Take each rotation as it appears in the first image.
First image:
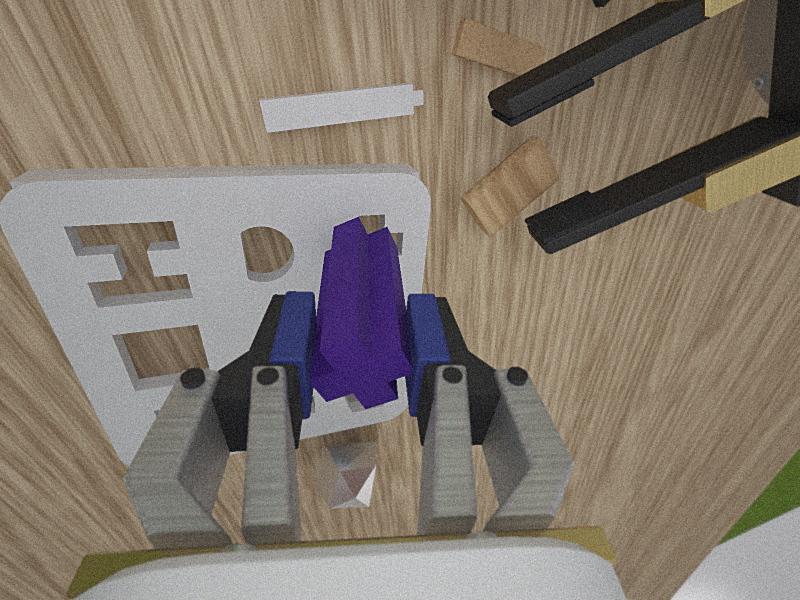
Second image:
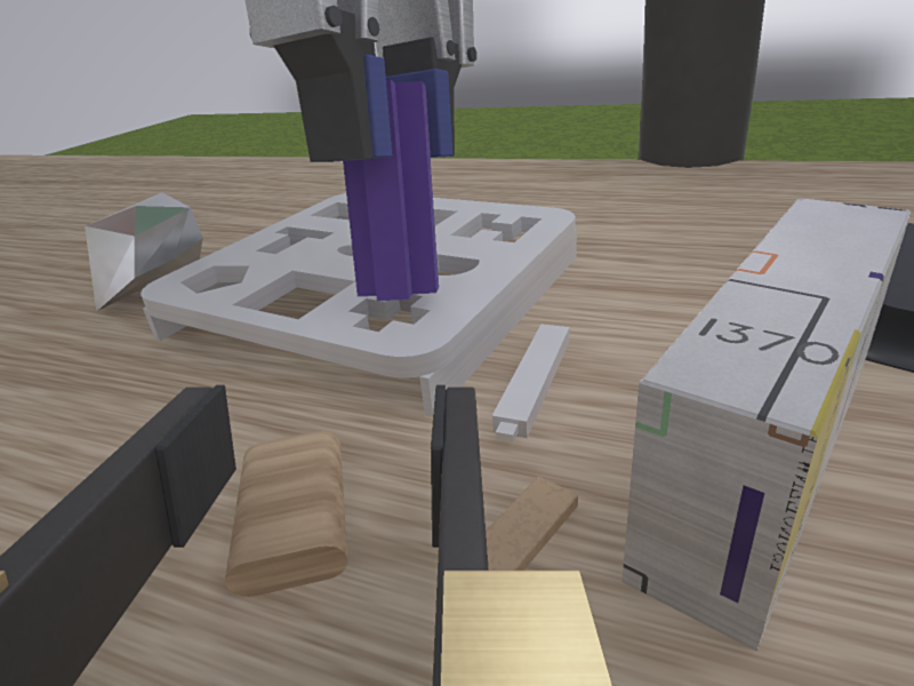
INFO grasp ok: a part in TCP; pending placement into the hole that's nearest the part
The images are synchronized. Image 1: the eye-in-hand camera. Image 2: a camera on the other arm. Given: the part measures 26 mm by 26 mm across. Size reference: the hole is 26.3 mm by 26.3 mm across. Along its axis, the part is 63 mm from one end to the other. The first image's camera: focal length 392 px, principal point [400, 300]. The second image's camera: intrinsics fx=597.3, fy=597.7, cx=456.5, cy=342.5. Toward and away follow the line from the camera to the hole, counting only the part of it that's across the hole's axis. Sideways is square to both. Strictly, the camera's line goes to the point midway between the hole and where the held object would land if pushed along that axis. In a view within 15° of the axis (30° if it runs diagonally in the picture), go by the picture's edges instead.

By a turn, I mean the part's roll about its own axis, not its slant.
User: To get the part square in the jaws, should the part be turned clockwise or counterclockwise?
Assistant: Clockwise
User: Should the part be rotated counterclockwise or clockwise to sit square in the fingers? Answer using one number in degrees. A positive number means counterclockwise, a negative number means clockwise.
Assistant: -27
